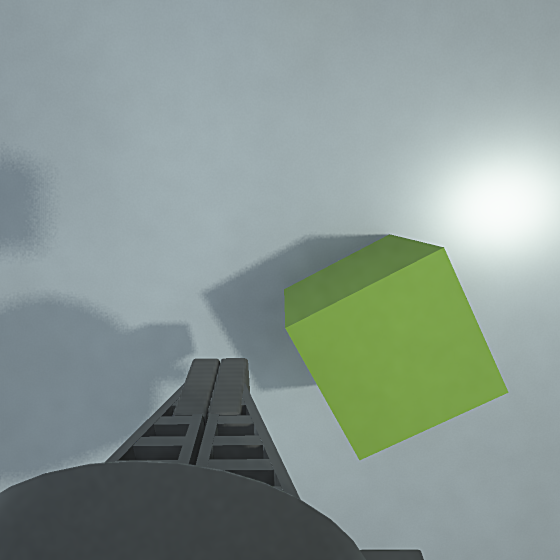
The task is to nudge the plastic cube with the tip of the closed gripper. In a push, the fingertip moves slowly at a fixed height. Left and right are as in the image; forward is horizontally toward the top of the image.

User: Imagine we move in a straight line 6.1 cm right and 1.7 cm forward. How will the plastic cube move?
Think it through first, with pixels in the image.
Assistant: The push goes from (222, 375) to (393, 331).
In the image, it goes mostly right.
The center of mass is at (376, 331). Projected to the push's height, it's at (388, 347).
The push's line passes above the center of mass.
Pushing right, above the center of mass, turns it clockwise.
Answer: It slides, and turns clockwise by about 25° (seen from above).

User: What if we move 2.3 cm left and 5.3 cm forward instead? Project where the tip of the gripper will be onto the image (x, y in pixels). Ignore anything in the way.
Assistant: (148, 227)

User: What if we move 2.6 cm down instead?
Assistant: (232, 347)
